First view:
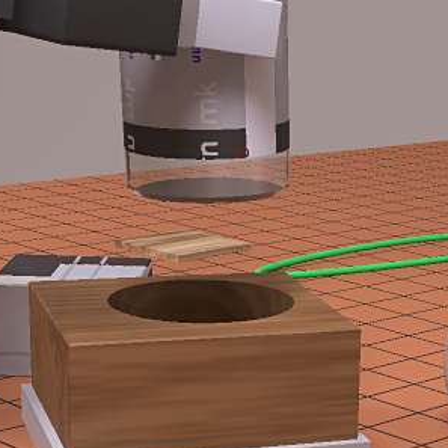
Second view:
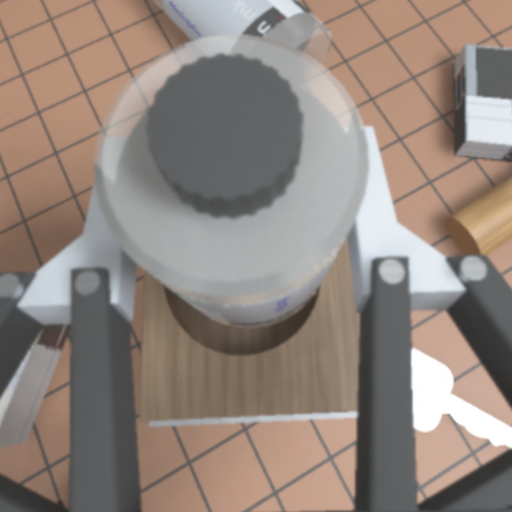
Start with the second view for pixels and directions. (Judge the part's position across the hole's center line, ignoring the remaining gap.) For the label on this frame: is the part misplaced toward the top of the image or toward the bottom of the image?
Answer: Top

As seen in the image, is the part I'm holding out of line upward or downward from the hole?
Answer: upward

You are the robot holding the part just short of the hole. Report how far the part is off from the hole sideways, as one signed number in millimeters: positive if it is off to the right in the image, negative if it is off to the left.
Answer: +3.8 mm

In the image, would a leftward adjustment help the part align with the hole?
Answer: Yes

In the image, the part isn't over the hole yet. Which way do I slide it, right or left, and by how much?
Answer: Left, 3.8 mm

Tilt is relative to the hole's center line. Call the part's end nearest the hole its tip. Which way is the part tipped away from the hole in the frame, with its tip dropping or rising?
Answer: rising

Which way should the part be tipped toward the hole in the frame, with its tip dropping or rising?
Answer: dropping

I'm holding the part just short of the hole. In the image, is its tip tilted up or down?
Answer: Up
